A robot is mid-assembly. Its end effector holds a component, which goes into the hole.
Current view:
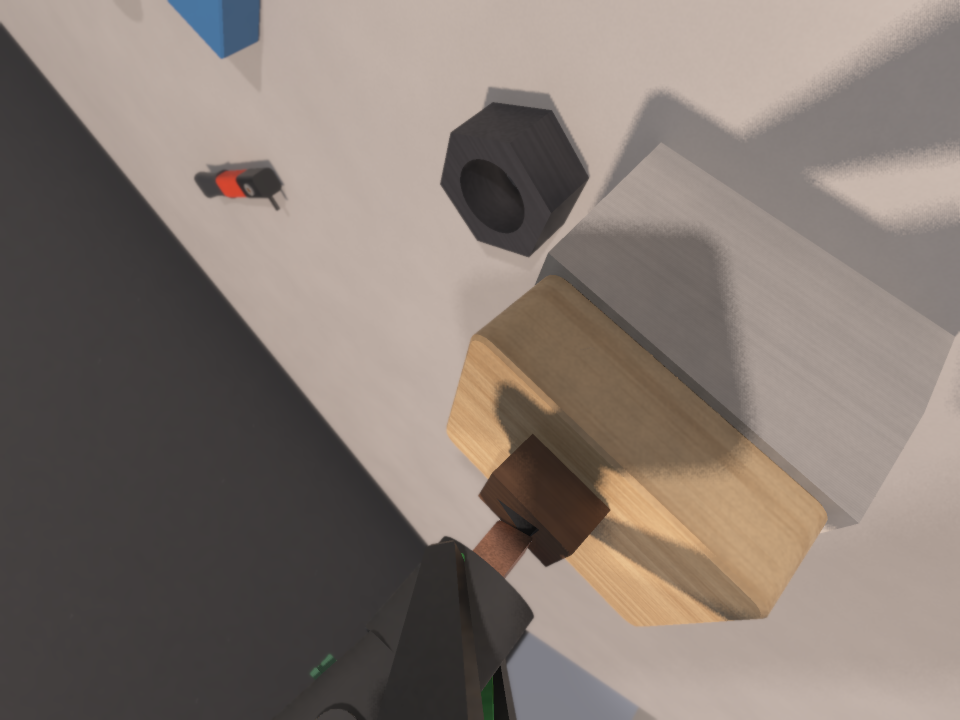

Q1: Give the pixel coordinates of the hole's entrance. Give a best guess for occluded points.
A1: x=520, y=522
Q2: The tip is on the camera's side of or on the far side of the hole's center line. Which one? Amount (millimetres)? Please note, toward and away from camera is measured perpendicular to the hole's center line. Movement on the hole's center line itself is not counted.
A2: far side, 5 mm
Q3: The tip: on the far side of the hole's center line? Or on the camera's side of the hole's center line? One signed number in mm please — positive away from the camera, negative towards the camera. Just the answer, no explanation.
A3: 5
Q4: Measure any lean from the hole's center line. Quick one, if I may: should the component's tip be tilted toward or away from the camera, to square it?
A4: Toward
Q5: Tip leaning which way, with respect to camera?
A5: Away from the camera.
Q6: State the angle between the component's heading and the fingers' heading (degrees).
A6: 42°
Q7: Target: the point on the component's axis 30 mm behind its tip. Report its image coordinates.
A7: x=409, y=673
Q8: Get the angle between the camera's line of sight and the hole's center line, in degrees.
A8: 74°
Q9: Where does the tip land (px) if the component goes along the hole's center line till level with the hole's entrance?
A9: x=521, y=534
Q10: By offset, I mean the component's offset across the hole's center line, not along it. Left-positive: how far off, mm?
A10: -2 mm
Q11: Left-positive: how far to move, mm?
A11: 2 mm
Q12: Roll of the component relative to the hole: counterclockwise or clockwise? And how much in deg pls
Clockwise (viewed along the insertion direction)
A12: counterclockwise, 8°
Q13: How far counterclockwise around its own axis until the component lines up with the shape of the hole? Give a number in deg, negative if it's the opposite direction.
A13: -8
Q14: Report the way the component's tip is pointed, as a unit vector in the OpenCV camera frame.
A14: [0.64, -0.60, 0.48]
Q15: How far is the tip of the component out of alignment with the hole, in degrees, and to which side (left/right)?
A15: 4 degrees, left
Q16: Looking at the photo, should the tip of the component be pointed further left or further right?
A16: It should be pointed further right.
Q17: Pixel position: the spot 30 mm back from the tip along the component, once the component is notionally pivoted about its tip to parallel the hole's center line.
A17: x=400, y=663
